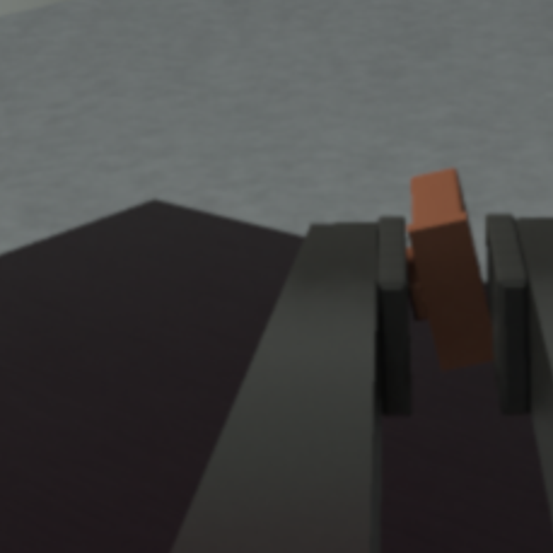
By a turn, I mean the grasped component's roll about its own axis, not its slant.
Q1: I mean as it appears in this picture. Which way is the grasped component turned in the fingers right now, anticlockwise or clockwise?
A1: Anticlockwise
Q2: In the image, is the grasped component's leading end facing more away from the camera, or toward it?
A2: Away
